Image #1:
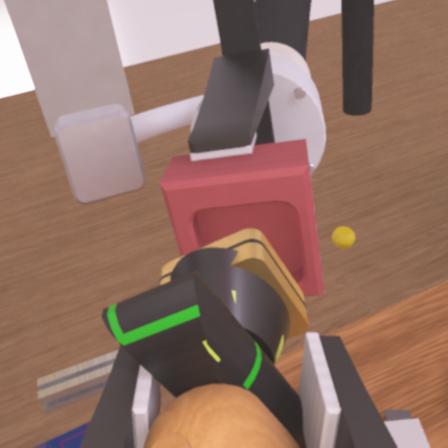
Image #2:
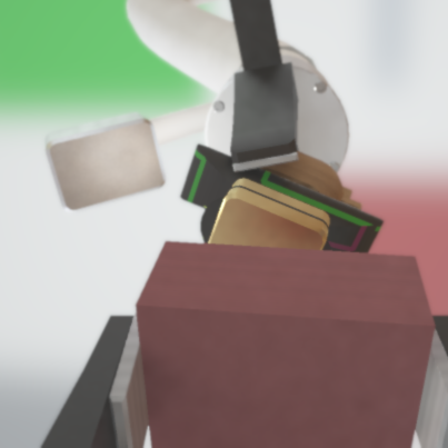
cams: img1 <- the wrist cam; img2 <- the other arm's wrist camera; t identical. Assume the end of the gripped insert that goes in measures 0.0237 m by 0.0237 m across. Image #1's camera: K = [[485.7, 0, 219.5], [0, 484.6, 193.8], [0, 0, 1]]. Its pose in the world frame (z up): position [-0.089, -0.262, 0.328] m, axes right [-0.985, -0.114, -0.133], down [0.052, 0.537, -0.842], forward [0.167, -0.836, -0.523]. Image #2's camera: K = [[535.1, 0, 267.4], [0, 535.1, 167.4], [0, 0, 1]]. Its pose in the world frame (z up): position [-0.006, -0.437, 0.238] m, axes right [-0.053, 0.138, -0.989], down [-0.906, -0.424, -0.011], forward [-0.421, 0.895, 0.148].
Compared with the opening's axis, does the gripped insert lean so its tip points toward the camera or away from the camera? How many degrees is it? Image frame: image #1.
4 deg toward

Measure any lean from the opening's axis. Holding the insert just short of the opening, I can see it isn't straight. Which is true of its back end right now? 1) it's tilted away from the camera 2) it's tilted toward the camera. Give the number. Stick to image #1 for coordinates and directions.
1

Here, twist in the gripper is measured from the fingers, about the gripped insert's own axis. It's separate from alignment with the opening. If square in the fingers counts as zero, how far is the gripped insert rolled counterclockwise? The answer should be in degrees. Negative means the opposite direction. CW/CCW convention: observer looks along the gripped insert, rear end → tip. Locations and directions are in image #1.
32

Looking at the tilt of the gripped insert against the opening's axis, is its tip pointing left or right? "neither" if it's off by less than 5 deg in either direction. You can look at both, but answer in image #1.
Left

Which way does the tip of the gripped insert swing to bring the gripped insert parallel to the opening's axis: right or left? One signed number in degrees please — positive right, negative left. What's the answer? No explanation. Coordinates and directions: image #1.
6

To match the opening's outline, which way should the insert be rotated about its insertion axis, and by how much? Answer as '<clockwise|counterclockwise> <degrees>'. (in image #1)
clockwise 19

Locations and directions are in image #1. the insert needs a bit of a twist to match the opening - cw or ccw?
cw

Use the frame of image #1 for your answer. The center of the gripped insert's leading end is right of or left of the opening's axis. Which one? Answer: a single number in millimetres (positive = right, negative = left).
-2.7

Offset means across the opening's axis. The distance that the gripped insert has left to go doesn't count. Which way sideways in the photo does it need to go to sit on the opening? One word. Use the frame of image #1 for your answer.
right

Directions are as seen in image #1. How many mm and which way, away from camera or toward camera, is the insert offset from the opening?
8.7 mm toward the camera.

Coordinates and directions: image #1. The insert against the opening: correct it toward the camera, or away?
away
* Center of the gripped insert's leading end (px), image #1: [233, 280]
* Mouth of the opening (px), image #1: [248, 251]
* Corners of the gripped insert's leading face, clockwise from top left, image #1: [161, 265], [255, 224], [303, 294], [215, 327]
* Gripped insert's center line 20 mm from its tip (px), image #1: [233, 358]
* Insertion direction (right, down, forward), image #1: [0.12, -0.49, 0.86]
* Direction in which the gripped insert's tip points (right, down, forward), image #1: [0.02, -0.57, 0.82]
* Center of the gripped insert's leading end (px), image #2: [259, 257]
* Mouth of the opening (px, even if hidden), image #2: [296, 334]
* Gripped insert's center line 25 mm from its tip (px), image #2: [278, 210]
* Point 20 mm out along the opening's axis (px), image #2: [300, 268]
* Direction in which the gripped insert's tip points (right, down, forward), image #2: [-0.18, 0.34, -0.92]
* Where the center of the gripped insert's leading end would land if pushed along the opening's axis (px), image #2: [246, 330]
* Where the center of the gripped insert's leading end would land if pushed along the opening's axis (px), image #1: [242, 222]

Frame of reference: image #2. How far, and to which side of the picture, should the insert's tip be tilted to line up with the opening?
6° to the right

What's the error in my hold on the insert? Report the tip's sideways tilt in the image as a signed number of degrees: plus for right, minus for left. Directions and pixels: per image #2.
-6°

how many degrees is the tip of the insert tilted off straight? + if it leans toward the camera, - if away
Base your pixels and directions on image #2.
+4°

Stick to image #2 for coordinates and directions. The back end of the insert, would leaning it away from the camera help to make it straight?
No
